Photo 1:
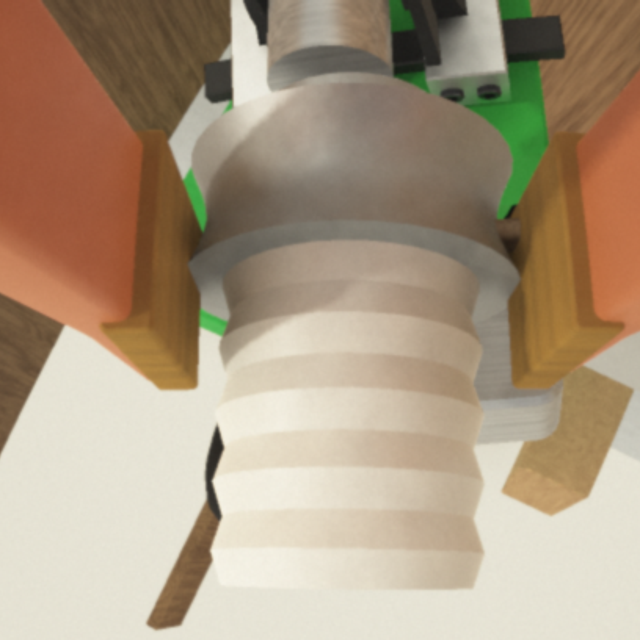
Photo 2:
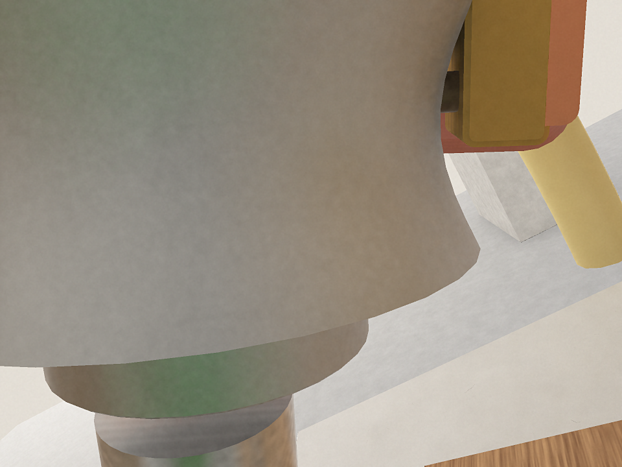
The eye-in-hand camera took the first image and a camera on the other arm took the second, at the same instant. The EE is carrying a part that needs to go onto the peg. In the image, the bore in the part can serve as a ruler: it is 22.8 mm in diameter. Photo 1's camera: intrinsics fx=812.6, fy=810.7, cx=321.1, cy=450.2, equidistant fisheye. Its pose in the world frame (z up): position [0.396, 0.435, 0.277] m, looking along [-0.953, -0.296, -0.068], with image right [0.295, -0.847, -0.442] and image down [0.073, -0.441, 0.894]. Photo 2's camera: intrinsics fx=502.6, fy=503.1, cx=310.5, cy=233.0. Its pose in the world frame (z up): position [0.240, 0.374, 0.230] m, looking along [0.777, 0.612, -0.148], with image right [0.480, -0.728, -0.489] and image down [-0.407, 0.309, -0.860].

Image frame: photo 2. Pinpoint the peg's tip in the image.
(197, 394)
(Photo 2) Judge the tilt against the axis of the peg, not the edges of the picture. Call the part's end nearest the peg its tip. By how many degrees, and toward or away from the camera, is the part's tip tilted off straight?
2 degrees, toward the camera.
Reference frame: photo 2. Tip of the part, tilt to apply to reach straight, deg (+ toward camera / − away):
-2°
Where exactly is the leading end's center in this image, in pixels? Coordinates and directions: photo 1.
(352, 124)
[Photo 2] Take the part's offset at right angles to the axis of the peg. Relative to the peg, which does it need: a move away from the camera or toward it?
away
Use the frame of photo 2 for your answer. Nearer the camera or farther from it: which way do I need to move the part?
Farther from it.
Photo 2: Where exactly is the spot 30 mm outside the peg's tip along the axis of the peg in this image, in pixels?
(166, 120)
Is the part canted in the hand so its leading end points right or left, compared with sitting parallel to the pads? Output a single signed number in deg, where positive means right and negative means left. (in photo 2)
+1
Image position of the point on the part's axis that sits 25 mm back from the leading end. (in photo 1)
(351, 259)
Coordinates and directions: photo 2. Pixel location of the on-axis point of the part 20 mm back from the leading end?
(194, 139)
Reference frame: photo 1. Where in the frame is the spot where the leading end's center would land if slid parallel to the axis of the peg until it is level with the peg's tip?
(351, 85)
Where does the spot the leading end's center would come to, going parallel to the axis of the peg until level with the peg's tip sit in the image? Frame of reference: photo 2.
(222, 404)
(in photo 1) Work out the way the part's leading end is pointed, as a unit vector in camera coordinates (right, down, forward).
[0.02, -0.99, 0.16]
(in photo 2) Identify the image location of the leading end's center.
(215, 335)
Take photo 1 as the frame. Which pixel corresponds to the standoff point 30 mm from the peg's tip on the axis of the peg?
(331, 240)
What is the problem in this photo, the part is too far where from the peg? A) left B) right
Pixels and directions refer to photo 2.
B
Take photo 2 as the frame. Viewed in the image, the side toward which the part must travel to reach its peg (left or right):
Left
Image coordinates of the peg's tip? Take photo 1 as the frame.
(329, 80)
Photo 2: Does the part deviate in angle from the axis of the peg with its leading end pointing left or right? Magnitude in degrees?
0°
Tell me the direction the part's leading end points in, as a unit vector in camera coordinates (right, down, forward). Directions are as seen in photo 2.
[0.07, 0.98, 0.20]
